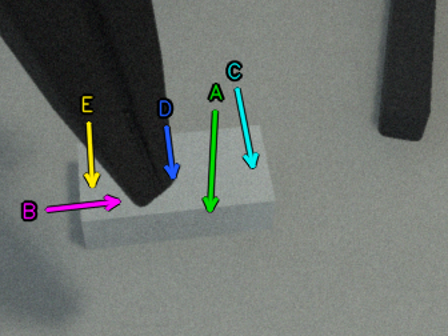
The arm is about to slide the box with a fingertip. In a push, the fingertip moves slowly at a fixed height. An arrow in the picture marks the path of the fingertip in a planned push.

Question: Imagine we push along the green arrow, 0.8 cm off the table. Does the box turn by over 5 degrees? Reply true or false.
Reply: true

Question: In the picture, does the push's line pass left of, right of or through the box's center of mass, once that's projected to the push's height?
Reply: Right of it

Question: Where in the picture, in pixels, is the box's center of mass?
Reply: (174, 186)

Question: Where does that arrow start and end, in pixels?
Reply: From (215, 111) to (210, 209)
